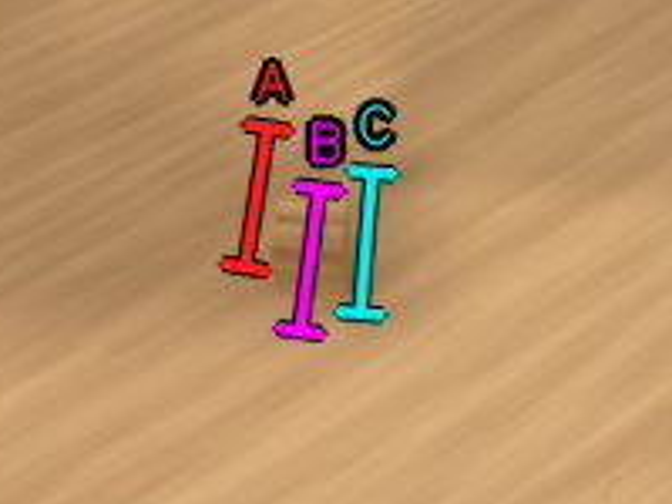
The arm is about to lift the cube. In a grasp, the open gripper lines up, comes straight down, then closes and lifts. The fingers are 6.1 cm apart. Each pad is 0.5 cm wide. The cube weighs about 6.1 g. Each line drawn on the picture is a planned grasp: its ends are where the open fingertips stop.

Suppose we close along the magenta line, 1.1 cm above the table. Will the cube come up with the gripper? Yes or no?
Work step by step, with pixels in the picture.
Open fingertips: [300, 330] and [319, 188]
Way in: clear.
The fingers overlap it by 1.1 cm from their tips.
Width at the pads: 2.1 cm
Once gripped, the pads press on it head-on.
Weight: about 6.1 g
Center of mass: [312, 247], 0.1 cm horizontally from the middle of where it's gripped
The pads can hold that.
Answer: Yes
